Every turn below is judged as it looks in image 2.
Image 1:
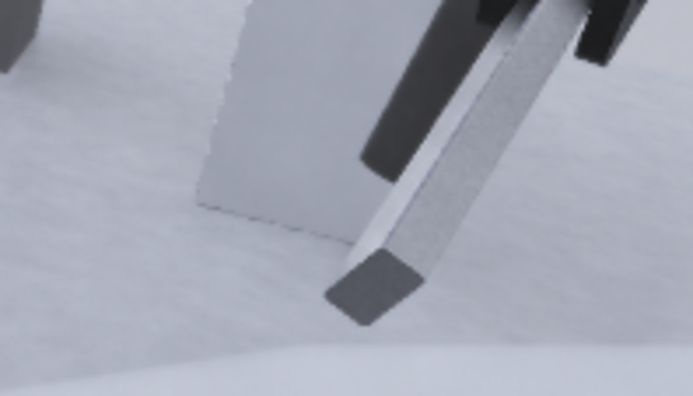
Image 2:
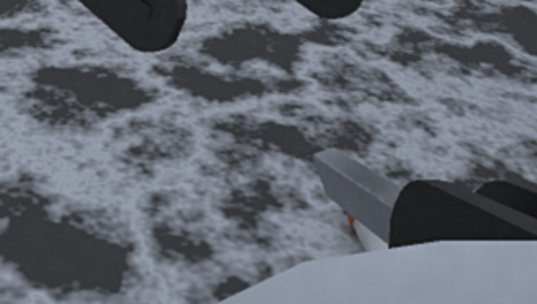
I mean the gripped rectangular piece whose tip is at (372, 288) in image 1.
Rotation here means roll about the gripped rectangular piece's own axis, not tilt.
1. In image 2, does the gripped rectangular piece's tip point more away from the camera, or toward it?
away
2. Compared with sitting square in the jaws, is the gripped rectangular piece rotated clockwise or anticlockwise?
anticlockwise
